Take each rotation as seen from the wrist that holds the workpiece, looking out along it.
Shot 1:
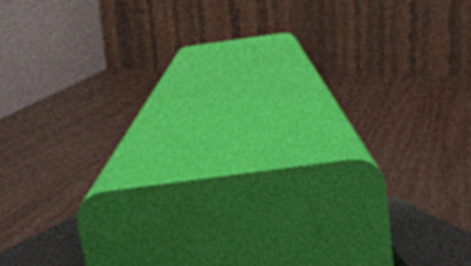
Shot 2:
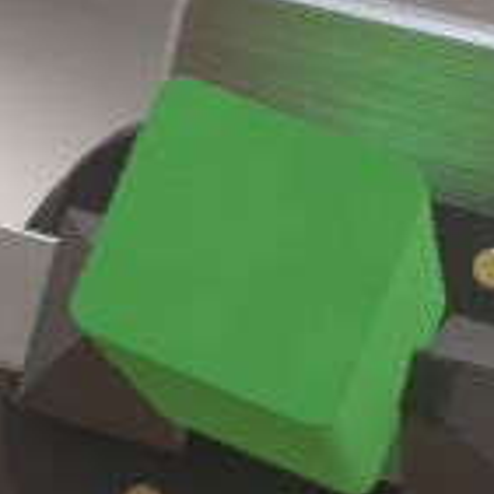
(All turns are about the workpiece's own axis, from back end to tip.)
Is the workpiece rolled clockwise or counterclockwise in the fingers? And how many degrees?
counterclockwise, 7°
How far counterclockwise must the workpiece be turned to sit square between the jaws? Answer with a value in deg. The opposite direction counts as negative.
-7
